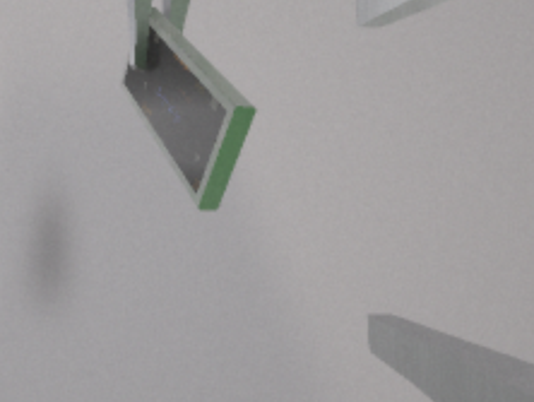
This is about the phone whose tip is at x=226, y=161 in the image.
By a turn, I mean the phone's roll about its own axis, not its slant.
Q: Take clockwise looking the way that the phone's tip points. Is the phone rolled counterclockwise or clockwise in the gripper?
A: Clockwise
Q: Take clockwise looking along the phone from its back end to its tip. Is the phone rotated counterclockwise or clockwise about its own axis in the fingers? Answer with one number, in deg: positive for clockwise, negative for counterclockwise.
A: 7
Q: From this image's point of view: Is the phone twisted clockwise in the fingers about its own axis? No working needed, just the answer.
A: No
